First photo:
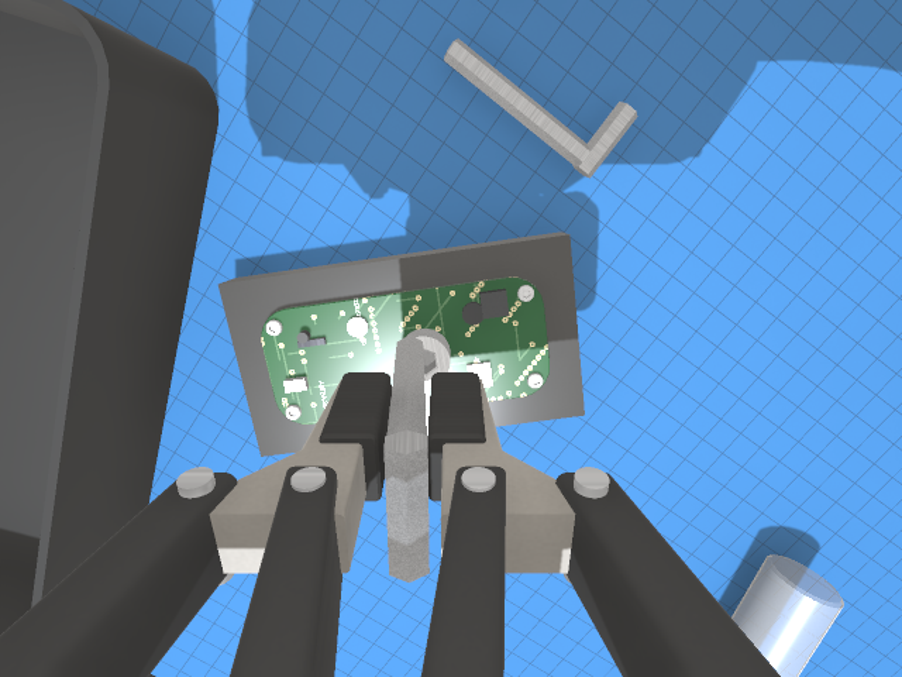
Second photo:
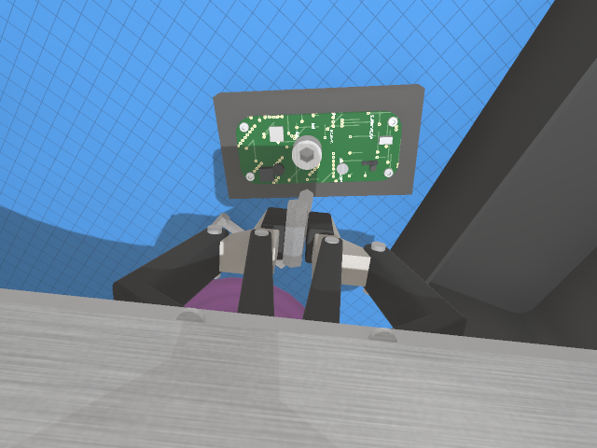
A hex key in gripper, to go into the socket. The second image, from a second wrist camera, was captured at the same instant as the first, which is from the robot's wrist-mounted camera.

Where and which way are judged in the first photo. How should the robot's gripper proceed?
Tilt the hex key's tail end 4° left and 2° to the near side, pivoting on its leading end. Twist it 8° counterclockwise, as seen from its tail end. Shift the hex key 4.5 mm right and 11.1 mm to the far side. Then slide it straight in.
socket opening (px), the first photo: x=423, y=362
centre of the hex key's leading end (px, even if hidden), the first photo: x=410, y=348
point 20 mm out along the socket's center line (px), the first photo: x=419, y=384
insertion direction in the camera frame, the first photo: [0.00, -0.25, 0.97]
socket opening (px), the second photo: x=306, y=155
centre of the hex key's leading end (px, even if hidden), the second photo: x=306, y=195
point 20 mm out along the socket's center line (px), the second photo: x=305, y=168
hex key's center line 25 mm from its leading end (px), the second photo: x=301, y=217
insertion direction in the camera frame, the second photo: [0.05, -0.50, 0.87]
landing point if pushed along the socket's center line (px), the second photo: x=307, y=175
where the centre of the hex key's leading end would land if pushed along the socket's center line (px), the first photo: x=416, y=325
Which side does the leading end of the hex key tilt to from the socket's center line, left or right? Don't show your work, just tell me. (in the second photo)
right
